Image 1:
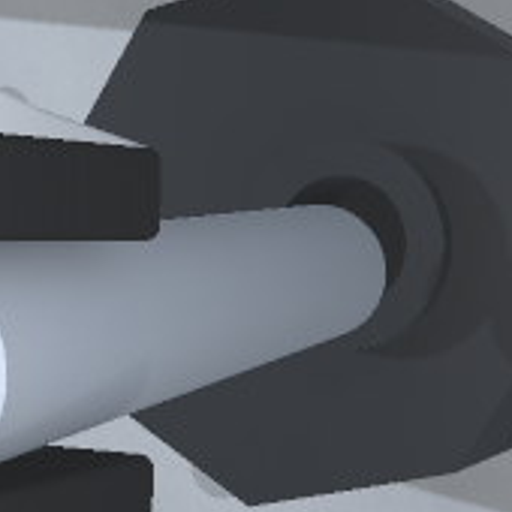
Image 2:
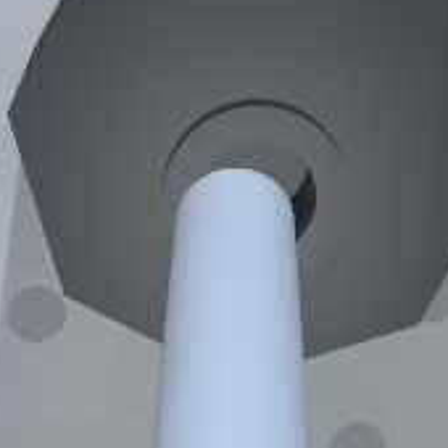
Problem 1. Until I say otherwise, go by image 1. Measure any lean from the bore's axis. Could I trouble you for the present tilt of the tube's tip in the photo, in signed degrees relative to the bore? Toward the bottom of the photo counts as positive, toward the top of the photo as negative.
-3°
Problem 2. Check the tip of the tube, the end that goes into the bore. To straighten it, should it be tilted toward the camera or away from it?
Toward the camera
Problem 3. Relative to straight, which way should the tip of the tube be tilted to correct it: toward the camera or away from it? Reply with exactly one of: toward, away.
toward
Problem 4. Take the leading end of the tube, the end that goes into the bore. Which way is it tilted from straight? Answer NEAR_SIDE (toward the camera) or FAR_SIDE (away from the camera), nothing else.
FAR_SIDE
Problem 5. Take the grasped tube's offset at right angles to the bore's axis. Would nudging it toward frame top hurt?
No
